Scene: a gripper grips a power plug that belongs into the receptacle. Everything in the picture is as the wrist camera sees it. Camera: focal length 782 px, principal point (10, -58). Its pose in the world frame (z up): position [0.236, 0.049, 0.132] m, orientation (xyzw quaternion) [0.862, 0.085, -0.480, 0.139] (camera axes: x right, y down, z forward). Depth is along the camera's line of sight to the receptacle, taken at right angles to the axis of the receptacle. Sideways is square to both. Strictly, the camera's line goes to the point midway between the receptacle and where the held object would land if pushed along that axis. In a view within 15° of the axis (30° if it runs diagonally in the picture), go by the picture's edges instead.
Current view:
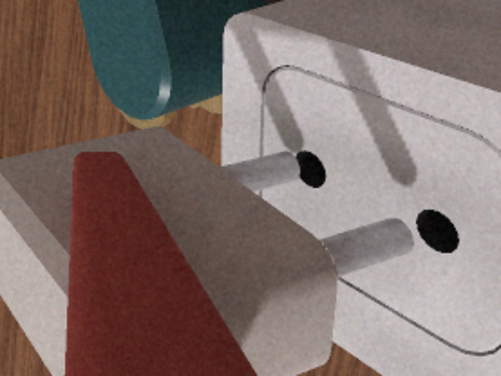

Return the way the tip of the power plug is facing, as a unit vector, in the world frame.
[0.14, -0.03, -0.99]
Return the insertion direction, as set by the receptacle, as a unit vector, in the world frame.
[0.00, 0.00, -1.00]
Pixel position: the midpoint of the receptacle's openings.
(368, 197)
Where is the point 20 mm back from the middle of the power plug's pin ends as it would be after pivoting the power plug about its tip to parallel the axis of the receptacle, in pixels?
(237, 249)
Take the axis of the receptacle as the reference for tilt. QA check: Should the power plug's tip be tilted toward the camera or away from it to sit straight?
The tip should be tilted 3.7° away from the camera.
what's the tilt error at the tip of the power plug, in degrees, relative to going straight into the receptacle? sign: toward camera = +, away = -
+3.7°
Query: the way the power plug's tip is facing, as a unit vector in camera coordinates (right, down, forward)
[0.92, -0.09, 0.39]
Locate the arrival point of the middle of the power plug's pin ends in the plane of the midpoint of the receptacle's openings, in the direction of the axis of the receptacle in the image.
(358, 189)
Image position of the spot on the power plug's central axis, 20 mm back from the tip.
(222, 231)
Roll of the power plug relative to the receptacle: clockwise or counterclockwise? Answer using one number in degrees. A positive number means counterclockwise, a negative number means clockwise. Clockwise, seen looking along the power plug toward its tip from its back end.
-0.7
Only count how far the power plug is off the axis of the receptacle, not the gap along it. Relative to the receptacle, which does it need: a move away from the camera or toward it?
toward
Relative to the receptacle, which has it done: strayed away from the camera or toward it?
away
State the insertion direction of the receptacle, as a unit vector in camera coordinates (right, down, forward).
[0.85, -0.16, 0.50]
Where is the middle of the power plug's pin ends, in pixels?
(342, 197)
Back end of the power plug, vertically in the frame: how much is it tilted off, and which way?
7.7°, up
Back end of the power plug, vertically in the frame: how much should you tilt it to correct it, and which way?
7.7°, down
